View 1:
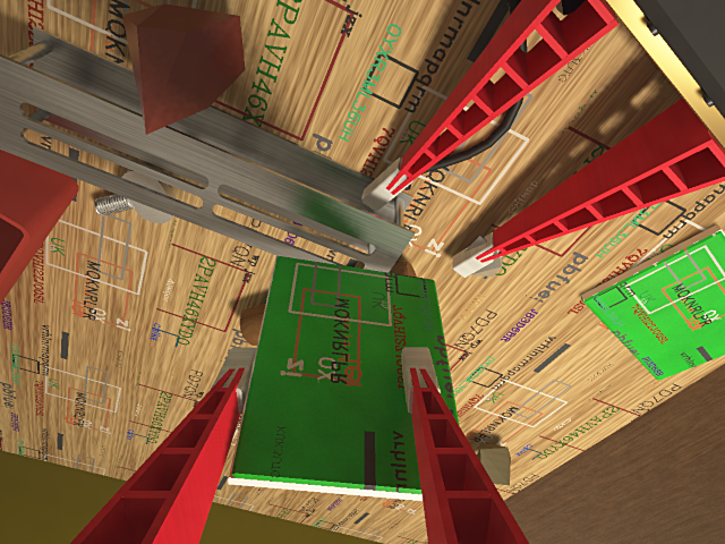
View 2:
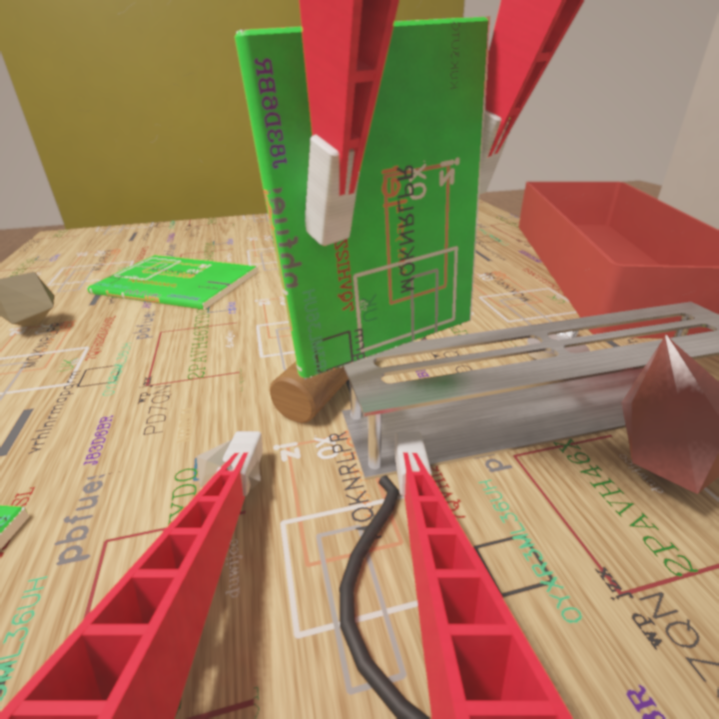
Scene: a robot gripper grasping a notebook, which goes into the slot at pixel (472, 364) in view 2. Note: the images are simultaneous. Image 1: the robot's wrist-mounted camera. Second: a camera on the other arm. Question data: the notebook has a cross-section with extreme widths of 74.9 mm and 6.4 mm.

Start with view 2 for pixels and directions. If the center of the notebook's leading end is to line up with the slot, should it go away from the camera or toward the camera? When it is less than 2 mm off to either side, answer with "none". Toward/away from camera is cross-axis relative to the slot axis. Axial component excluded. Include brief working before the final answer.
View 2: leading end at (390, 345), slot at (472, 364)
View 1: leading end at (356, 271), slot at (299, 221)
Let g be the gap along the axis, d the offset away from view 2's camera, and s the offset to the right in view 2
s ≈ -32.5 mm
In view 2 it looks 2.9 mm out along the axis: 0.85 g + 0.53 d + 0.05 s = 2.9
In view 1 it looks 31.6 mm across the axis (right is positive): -0.52 d - 0.86 s = 31.6
Solving: g = 9.7 mm, d = -7.0 mm
Answer: away
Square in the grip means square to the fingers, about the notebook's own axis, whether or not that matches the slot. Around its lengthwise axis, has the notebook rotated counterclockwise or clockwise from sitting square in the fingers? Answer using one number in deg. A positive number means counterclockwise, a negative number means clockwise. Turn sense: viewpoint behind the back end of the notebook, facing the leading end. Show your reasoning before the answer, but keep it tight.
Across its leading end, its midline runs from (303, 376) to (465, 319)
Square in the fingers, that would run from (312, 385) to (453, 313)
So it's rolled about 12° clockwise
Answer: -12
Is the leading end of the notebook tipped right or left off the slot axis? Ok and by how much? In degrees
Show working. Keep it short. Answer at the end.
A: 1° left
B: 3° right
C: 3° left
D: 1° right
Leading end at (390, 345)
50 mm back along its center line: (383, 214)
If it were straight, that would be at (392, 213)
The difference has a component of 8.9 px left
At about 3.05 px/mm, that's 8.9 / 3.05 = 2.9 mm
Its back end leans asin(2.9 / 50) = 3° that way, so its leading end points right
Answer: B
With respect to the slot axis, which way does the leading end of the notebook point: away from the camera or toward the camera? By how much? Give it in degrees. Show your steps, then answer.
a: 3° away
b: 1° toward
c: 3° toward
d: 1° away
If it were straight, the notebook would be seen about 60° from end-on
It's seen about 59° from end-on
Its back end leans 60 - 59 = 1° toward the camera, so its leading end points away from the camera
Answer: d
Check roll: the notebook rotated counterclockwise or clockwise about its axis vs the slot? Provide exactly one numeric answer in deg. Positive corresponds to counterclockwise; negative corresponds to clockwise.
13
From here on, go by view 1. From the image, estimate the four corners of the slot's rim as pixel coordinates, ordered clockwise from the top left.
(221, 182), (376, 246), (369, 257), (217, 195)
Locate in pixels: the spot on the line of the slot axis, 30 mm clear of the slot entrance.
(287, 263)
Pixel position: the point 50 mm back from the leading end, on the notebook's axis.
(355, 358)
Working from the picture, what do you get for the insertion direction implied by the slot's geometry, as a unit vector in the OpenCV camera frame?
[0.06, -0.65, 0.76]
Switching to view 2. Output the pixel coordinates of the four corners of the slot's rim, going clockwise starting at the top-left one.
(380, 373), (549, 347), (560, 355), (386, 383)
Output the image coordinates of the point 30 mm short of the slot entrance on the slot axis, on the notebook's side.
(482, 295)
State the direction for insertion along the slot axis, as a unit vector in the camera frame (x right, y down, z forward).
[0.02, 0.85, 0.53]
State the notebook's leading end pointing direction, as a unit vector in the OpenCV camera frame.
[0.08, 0.84, 0.54]
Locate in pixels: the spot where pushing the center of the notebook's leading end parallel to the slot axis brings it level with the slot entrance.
(389, 367)
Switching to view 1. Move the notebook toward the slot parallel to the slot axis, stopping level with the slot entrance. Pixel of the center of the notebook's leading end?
(358, 258)
